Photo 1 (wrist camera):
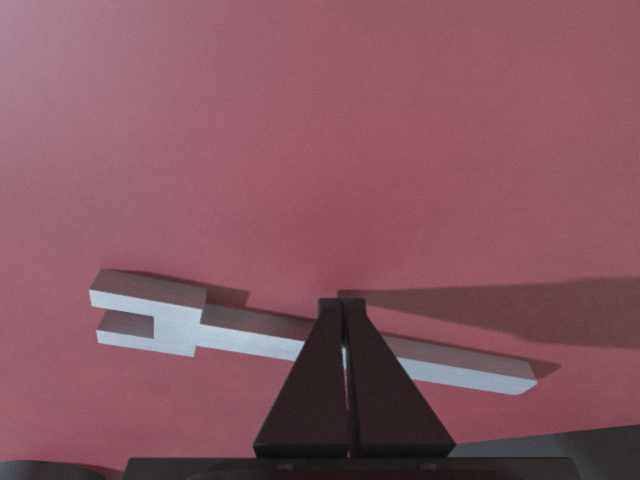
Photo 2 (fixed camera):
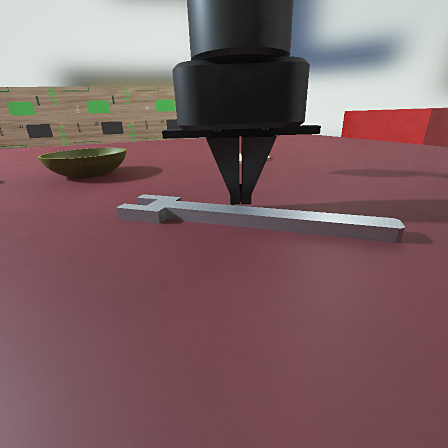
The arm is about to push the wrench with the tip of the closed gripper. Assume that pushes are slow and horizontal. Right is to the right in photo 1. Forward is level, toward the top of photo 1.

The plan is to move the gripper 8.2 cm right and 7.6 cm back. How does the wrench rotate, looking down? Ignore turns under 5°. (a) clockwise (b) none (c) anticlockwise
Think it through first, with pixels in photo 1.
The push goes from (341, 303) to (487, 388).
In photo 1, it goes mostly right.
The center of mass is at (321, 345).
The push's line passes above the center of mass.
Pushing right, above the center of mass, turns it clockwise.
Answer: a
